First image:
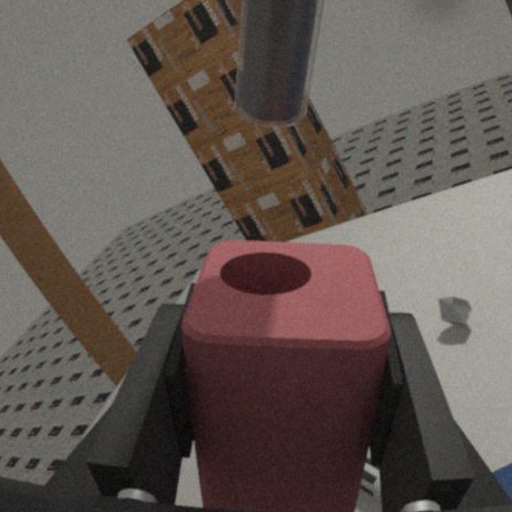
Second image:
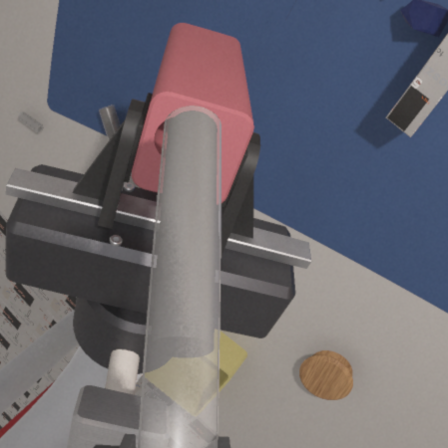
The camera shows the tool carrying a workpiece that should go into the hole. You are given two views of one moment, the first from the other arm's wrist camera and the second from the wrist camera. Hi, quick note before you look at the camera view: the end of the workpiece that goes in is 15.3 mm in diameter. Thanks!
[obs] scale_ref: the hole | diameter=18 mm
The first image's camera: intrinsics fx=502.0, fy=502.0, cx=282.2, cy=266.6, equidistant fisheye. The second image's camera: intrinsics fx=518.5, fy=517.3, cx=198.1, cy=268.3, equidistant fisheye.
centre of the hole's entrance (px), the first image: [265, 271]
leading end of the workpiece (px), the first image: [270, 111]
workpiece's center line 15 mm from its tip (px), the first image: [277, 47]
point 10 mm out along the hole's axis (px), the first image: [266, 224]
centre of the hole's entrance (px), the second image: [180, 140]
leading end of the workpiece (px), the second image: [193, 124]
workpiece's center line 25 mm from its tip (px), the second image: [189, 198]
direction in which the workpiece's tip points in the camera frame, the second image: [0.03, -0.88, 0.48]
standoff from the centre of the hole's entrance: 28 mm
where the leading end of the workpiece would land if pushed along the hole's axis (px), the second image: [195, 87]
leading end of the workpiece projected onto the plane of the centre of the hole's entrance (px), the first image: [267, 232]

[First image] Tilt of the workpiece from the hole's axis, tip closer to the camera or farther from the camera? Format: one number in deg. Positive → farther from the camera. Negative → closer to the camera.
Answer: 20

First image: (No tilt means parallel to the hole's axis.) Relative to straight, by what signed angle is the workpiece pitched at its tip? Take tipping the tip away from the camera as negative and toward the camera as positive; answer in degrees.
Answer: -20°

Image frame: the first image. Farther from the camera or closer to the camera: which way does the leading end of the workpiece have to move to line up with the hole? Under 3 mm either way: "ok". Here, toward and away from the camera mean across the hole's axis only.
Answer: closer

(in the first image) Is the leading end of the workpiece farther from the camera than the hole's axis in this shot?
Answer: yes

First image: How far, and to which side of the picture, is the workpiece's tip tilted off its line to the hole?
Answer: 4° to the left

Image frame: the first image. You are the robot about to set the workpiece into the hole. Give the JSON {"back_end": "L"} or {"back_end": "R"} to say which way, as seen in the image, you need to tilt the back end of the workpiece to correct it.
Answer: {"back_end": "L"}

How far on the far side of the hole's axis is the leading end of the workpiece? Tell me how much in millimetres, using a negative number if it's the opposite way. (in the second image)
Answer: -20

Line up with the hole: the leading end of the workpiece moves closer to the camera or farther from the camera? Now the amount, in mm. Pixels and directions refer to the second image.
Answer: 20 mm farther
